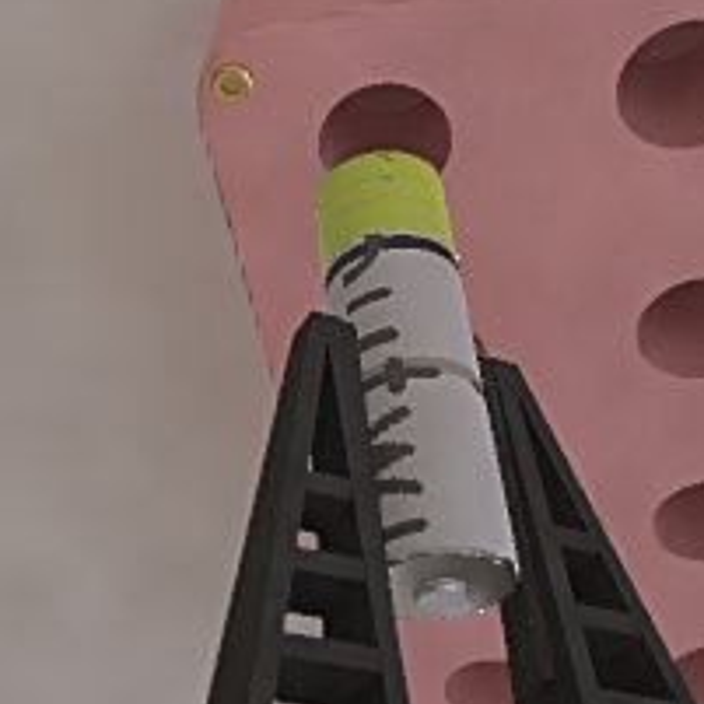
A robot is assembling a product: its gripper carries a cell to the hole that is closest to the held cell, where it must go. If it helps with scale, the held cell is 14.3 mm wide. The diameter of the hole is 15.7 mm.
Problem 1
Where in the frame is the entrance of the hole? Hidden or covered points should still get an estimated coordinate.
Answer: (384, 143)
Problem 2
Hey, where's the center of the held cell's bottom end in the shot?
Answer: (377, 195)
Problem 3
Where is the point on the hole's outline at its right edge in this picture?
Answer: (452, 142)
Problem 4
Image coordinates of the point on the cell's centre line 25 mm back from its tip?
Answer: (405, 370)
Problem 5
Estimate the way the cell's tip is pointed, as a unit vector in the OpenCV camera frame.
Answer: [0.01, -0.81, 0.59]
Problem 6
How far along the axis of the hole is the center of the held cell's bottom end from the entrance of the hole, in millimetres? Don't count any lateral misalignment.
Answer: 10.2 mm
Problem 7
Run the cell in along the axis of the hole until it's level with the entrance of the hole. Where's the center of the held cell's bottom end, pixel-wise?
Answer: (378, 152)
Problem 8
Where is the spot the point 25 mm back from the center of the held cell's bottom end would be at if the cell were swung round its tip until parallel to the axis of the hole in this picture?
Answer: (374, 322)
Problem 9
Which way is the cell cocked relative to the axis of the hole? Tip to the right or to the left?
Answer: left
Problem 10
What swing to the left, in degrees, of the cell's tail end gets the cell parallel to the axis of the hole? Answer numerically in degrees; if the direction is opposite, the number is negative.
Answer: 7
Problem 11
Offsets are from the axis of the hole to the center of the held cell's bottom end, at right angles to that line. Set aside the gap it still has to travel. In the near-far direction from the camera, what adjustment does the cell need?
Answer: Move it nearer the camera.
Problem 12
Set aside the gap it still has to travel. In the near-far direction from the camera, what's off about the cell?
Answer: It's too far from the camera.
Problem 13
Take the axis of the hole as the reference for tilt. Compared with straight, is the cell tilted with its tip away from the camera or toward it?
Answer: It's tilted with its tip toward the camera.
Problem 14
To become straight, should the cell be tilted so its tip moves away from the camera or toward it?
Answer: It should be tilted so its tip moves away from the camera.
